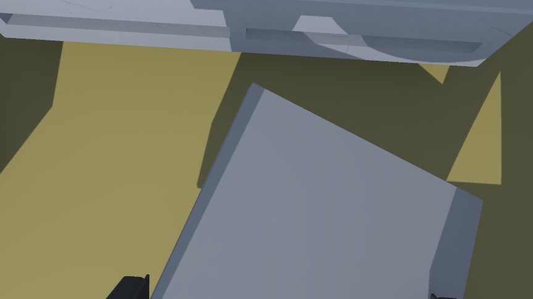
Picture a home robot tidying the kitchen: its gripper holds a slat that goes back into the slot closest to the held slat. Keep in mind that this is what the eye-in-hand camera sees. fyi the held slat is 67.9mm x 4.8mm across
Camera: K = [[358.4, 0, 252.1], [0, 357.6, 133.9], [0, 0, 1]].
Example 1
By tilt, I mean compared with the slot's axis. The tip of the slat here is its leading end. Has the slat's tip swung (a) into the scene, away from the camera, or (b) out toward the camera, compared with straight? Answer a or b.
a
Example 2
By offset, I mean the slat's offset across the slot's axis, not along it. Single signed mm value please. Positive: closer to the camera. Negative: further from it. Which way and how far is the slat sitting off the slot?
4.0
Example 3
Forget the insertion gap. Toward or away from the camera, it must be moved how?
Away from the camera
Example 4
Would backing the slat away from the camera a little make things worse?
No
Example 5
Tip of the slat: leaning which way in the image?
Right
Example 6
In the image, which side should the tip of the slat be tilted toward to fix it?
Left
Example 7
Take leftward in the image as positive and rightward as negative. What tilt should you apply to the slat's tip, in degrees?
18°
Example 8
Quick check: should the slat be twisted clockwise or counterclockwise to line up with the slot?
counterclockwise
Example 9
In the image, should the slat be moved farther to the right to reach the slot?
No
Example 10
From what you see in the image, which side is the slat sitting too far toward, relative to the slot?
The right
